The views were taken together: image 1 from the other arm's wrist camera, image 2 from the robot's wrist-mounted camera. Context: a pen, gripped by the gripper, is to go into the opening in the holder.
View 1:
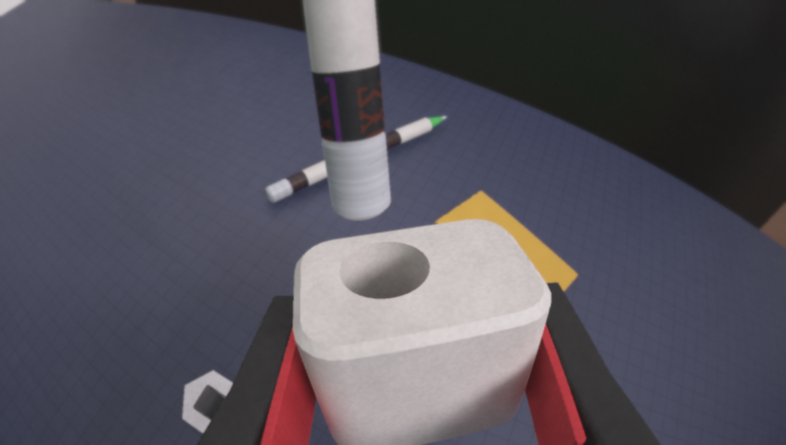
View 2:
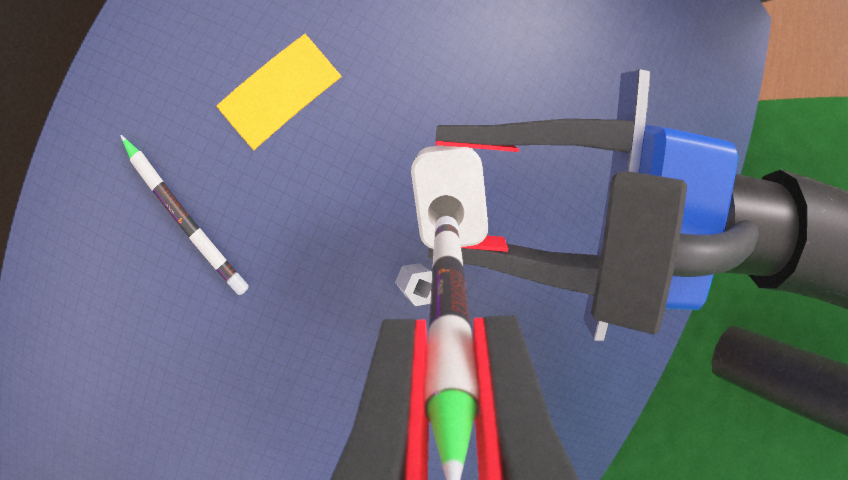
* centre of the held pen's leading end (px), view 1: (362, 208)
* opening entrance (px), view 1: (384, 267)
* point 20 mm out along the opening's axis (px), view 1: (374, 156)
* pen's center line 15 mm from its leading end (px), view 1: (350, 112)
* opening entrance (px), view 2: (446, 213)
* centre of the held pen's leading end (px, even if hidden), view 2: (446, 226)
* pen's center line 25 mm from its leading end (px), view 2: (447, 246)
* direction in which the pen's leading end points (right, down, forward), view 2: [0.04, -0.32, 0.95]
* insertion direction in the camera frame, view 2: [0.03, -0.31, 0.95]
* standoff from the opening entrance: 11.8 mm
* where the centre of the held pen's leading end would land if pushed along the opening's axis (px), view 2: (446, 219)
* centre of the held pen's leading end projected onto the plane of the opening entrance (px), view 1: (369, 269)
